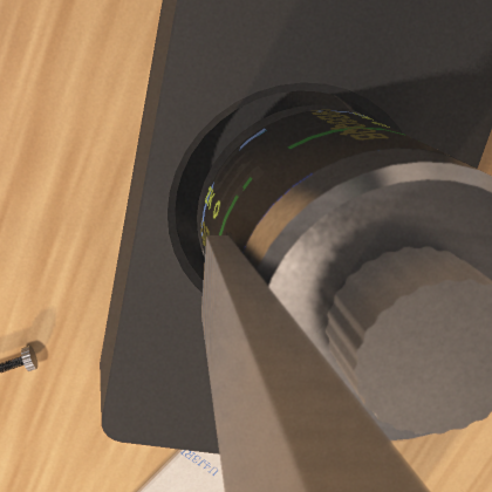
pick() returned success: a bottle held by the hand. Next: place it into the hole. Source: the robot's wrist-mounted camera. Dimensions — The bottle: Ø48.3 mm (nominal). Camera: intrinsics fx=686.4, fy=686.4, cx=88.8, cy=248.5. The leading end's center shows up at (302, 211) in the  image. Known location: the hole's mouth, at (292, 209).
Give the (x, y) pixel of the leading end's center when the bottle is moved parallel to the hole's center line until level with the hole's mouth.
(300, 208)
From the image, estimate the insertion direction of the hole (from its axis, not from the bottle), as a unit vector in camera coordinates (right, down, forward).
[0.00, -0.36, 0.93]
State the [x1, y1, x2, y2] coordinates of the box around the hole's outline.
[176, 92, 409, 313]
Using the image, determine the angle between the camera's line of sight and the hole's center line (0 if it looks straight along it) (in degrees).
24 degrees
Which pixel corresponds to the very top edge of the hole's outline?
(305, 92)
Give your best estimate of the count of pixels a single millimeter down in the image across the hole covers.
4.2
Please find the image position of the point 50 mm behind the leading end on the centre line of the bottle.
(395, 309)
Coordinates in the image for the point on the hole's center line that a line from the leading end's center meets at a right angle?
(294, 212)
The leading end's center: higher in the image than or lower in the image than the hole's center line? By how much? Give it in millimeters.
higher, 0.4 mm
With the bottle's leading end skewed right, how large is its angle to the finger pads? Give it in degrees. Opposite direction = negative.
0
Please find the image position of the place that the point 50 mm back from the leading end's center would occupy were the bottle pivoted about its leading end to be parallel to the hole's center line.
(394, 309)
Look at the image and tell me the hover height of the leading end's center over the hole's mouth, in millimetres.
2.1 mm
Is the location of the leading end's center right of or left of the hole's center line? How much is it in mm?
right, 1.7 mm
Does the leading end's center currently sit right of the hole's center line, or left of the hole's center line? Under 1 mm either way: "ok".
right
